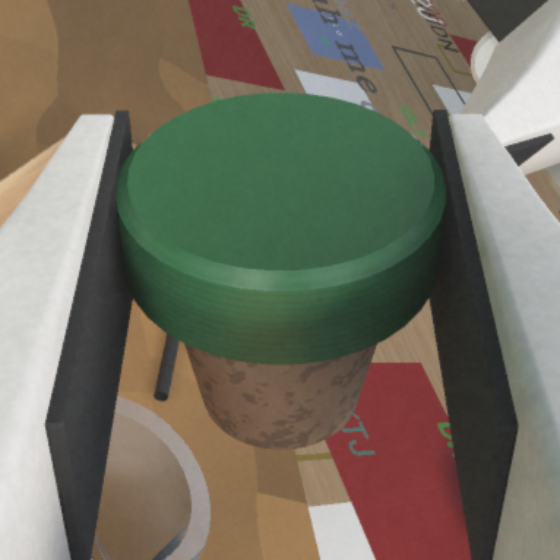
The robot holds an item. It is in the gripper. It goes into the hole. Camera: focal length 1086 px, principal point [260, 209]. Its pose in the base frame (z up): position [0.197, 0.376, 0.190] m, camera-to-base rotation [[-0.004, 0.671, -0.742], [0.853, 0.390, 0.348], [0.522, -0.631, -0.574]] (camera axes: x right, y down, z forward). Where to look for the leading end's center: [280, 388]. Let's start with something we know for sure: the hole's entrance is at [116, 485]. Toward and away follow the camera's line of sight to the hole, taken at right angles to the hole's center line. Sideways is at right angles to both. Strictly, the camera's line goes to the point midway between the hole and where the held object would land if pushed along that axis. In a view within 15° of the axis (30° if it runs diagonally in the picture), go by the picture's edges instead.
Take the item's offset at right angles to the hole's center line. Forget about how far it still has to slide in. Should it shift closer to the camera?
No
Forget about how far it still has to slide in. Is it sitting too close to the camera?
Yes
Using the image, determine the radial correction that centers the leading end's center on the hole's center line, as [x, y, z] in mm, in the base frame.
[-4.3, -3.3, 0.0]
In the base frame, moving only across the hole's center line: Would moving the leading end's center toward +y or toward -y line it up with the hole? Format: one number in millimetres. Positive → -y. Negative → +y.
3.3
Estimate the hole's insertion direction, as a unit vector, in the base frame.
[0.00, 0.00, -1.00]
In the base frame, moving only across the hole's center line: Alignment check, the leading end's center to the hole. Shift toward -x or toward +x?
-x
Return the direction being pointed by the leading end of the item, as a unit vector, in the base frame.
[0.09, 0.53, -0.84]
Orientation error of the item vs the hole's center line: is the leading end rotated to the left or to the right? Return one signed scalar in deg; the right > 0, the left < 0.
30
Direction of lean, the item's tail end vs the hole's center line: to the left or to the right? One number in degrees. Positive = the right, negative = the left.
-30
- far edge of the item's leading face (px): [314, 340]
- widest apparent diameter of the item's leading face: 155 px
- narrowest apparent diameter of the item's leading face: 114 px
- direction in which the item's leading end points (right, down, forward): [0.01, 0.80, 0.60]
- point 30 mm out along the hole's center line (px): [261, 327]
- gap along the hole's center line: 27.9 mm
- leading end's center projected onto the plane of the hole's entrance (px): [140, 530]
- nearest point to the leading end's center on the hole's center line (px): [249, 340]
